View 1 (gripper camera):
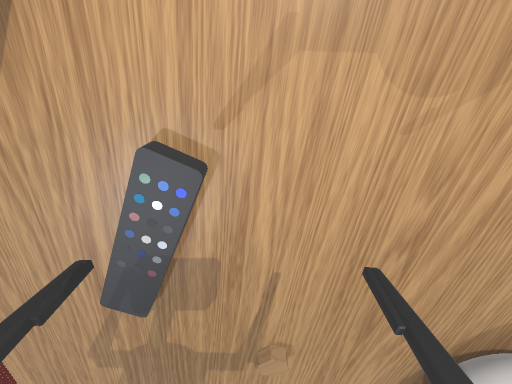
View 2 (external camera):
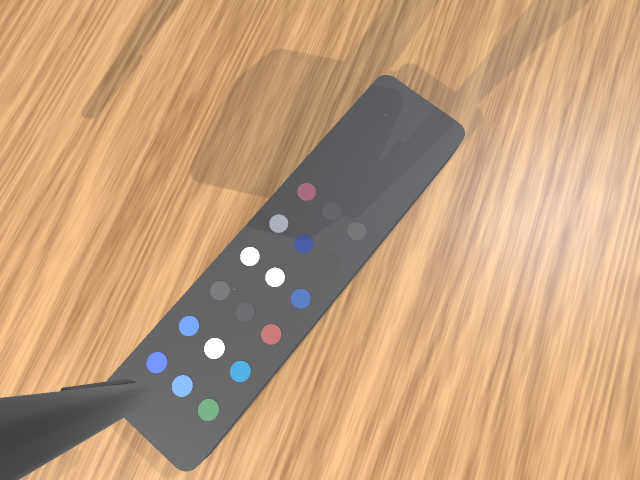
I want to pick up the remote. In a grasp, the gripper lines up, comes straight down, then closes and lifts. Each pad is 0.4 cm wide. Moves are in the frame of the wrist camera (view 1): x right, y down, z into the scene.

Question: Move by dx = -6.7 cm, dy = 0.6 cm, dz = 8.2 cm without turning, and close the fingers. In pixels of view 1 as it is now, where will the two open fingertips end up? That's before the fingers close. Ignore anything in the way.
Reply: (86, 236) and (225, 239)

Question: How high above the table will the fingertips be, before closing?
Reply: 0.9 cm

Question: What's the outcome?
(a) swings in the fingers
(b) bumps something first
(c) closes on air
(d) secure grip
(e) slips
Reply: d

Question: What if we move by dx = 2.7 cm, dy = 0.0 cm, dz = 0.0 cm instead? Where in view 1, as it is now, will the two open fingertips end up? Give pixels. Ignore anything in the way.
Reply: (160, 263) and (428, 270)
